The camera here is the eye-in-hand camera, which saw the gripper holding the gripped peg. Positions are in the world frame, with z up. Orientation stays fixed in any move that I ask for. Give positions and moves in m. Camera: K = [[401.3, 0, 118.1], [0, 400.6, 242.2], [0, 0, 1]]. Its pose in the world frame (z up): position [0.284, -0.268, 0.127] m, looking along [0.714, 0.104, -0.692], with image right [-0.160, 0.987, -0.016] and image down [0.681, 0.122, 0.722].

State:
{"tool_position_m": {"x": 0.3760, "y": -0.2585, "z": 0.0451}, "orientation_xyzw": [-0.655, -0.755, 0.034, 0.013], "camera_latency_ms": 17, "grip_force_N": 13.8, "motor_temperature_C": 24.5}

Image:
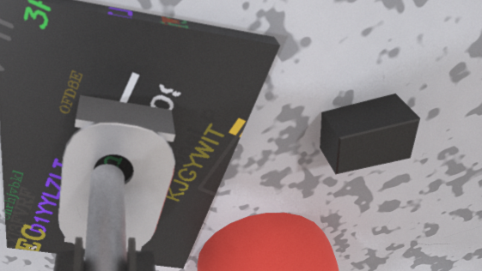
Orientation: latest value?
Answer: [-0.655, -0.755, 0.034, 0.013]
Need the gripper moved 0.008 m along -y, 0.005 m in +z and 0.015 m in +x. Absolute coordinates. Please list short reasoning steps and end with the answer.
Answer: Now at {"x": 0.3760, "y": -0.2585, "z": 0.0451}
Move by {"x": 0.0150, "y": -0.0080, "z": 0.0050}
x: 0.3760 + 0.0150 = 0.3910
y: -0.2585 - 0.0080 = -0.2665
z: 0.0451 + 0.0050 = 0.0501
Final answer: {"x": 0.3910, "y": -0.2665, "z": 0.0501}
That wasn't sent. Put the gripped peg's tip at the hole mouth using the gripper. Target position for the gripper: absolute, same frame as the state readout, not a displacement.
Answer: {"x": 0.3743, "y": -0.2562, "z": 0.0436}
